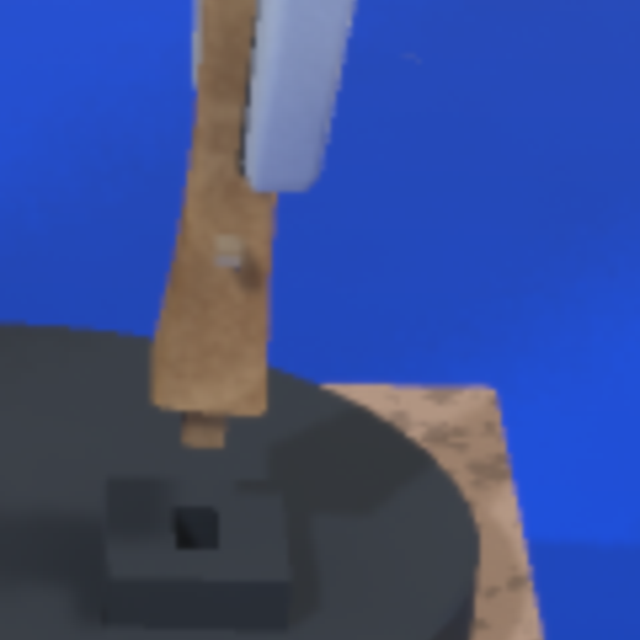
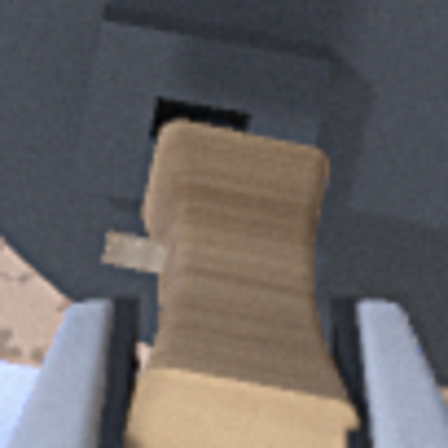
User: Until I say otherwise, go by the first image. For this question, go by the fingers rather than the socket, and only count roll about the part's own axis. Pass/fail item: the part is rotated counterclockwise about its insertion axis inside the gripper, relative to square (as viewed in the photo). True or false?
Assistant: False

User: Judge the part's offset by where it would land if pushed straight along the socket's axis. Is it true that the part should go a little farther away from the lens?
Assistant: No

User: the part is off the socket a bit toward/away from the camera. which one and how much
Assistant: away, 3.6 mm

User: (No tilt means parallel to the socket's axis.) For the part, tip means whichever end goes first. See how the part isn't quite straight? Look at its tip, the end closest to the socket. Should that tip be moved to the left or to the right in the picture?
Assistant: Right

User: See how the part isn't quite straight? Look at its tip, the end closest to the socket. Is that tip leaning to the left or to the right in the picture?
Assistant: Left

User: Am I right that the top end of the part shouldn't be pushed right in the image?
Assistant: Yes
